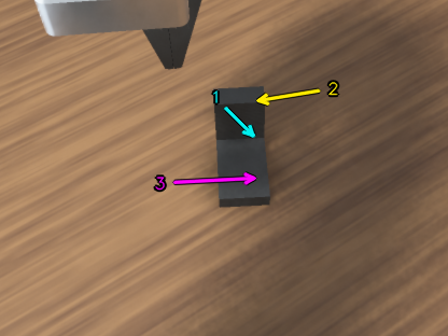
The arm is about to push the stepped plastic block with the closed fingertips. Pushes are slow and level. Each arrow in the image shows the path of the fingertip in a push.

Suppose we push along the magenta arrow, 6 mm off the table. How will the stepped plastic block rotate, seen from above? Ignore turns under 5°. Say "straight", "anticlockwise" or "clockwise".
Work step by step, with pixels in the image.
The push goes from (174, 182) to (254, 178).
In the image, it goes mostly right.
The center of mass is at (240, 141). Projected to the push's height, it's at (240, 150).
The push's line passes below the center of mass.
Pushing right, below the center of mass, turns it counterclockwise.
Answer: anticlockwise
